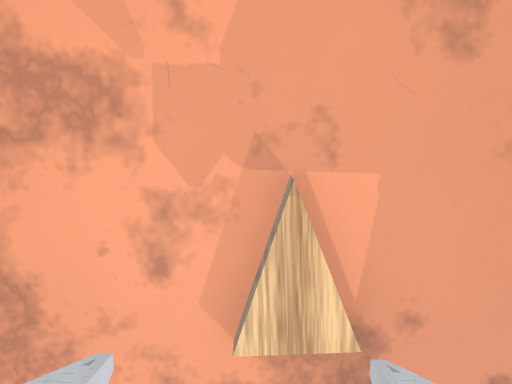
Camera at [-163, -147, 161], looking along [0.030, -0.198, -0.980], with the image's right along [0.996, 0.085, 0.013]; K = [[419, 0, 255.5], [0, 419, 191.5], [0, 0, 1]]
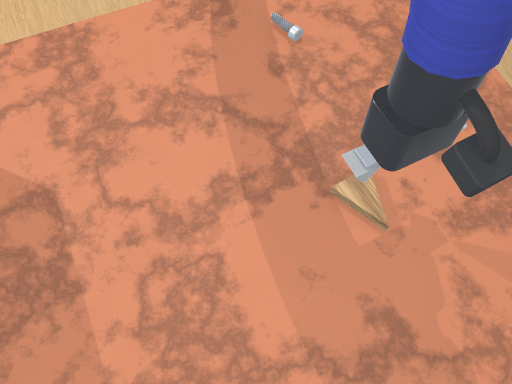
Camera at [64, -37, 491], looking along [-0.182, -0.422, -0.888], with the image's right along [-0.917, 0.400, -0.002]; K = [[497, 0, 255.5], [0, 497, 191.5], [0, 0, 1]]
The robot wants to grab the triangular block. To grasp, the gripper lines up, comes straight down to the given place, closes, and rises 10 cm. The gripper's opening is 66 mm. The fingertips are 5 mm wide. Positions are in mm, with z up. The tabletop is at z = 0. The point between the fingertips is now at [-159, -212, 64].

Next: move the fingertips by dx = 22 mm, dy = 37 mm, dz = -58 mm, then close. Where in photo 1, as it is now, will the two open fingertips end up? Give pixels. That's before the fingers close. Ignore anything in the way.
[224, 185] and [398, 190]

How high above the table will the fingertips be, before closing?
5 mm

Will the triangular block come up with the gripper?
Yes

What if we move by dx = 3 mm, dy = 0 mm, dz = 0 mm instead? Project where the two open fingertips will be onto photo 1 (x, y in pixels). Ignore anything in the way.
[123, 362] and [379, 367]

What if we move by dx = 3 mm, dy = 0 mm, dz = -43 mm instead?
[160, 290] and [345, 295]

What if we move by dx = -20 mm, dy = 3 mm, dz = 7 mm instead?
[15, 361] and [295, 367]

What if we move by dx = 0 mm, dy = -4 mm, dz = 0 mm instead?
[114, 374] and [369, 379]
